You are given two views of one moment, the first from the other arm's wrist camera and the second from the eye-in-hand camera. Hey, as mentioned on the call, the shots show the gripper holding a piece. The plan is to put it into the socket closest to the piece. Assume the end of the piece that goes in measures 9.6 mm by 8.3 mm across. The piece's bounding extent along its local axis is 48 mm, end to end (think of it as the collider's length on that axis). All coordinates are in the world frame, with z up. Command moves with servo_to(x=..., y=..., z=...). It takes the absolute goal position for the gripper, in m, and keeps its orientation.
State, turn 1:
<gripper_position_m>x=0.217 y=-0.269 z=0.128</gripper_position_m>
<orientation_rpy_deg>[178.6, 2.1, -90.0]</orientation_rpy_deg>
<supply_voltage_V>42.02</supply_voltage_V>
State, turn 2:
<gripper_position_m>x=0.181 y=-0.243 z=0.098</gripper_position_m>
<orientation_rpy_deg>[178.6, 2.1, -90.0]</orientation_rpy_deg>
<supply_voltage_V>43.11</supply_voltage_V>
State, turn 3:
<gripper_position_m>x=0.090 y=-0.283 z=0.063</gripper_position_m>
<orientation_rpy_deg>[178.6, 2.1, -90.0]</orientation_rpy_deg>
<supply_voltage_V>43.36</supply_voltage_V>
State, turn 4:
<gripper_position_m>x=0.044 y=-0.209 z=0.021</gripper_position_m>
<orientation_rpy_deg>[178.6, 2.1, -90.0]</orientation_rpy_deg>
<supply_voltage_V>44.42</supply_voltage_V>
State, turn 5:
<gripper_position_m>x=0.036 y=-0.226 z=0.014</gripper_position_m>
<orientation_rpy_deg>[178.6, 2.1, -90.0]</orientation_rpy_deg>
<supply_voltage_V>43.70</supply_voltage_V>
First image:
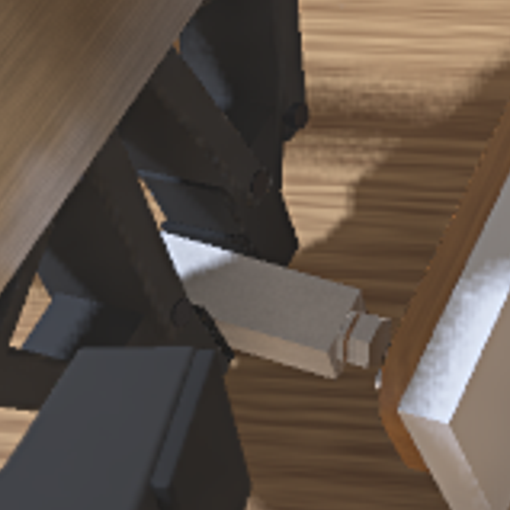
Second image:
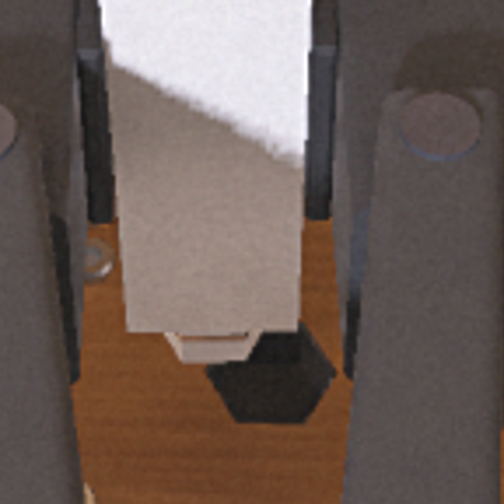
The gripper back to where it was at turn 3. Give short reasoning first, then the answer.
Now at x=0.036 y=-0.226 z=0.014
Move by x=0.054 y=-0.057 z=0.049
x: 0.036 + 0.054 = 0.090
y: -0.226 - 0.057 = -0.283
z: 0.014 + 0.049 = 0.063
So: servo_to(x=0.090, y=-0.283, z=0.063)
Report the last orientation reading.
[178.6, 2.1, -90.0]
